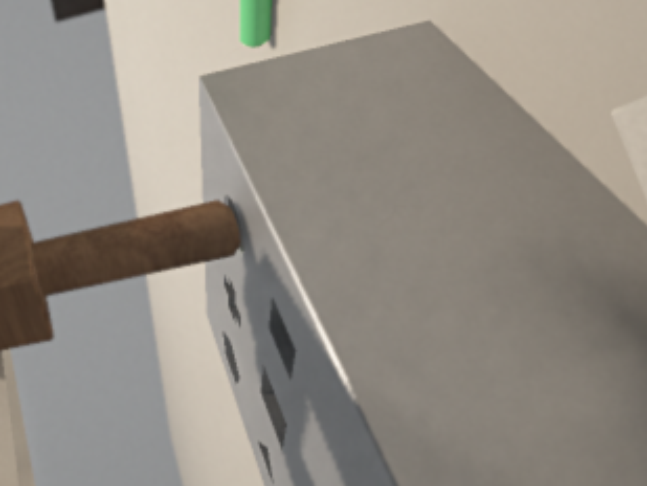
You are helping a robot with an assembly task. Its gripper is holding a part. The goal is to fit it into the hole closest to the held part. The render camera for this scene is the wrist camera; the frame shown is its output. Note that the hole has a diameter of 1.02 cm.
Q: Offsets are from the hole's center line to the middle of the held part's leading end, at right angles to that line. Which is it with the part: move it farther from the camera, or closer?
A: Move it farther from the camera, 5.6 mm.
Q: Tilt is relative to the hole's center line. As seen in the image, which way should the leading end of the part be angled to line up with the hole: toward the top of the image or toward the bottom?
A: bottom
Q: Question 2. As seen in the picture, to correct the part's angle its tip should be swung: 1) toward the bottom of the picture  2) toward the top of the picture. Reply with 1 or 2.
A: 1
